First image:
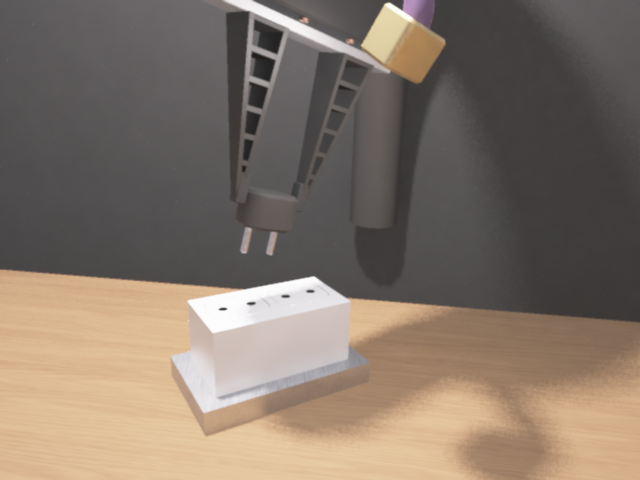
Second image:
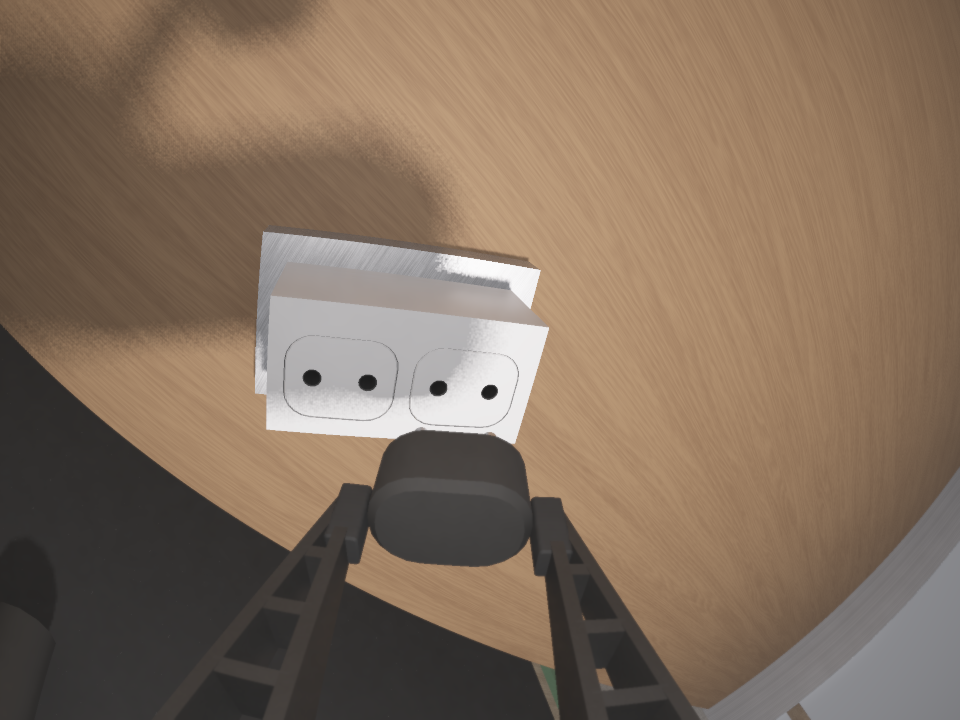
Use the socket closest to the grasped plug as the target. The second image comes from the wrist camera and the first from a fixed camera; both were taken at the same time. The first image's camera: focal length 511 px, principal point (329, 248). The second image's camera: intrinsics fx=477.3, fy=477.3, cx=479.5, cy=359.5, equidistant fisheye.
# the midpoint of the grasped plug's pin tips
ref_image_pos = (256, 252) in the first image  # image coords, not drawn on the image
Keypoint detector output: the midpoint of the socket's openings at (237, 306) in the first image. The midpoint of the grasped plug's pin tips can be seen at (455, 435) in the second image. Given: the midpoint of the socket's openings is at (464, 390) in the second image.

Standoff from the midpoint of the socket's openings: 35.4 mm
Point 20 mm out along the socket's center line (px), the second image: (478, 420)

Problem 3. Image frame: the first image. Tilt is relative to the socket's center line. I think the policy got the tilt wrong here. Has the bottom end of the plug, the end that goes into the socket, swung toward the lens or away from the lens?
toward

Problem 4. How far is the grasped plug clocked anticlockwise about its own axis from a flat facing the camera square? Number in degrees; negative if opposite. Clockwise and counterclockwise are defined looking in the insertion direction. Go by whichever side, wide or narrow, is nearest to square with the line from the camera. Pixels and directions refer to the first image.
35
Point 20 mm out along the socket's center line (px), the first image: (236, 276)

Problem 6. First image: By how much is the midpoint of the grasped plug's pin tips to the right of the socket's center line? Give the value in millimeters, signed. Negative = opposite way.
12.7

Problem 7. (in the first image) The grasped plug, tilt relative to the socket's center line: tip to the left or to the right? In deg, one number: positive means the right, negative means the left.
-13
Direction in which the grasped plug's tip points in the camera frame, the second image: [-0.01, -0.40, 0.92]
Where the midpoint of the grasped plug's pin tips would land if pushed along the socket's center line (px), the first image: (257, 305)
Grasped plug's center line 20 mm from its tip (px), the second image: (452, 478)
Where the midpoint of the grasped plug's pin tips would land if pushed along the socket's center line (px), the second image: (434, 376)

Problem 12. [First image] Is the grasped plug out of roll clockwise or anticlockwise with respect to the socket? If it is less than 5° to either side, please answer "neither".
Anticlockwise

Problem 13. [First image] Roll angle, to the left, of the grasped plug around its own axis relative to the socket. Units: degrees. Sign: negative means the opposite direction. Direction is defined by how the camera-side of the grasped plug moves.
-8
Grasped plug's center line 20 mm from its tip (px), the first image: (263, 222)

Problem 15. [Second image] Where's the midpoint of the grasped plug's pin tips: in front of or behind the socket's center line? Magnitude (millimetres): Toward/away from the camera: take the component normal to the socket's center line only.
9.8 mm in front

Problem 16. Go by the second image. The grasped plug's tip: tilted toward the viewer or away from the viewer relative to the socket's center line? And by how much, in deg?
8° away

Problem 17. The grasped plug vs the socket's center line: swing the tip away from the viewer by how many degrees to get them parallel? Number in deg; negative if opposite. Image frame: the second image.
-8
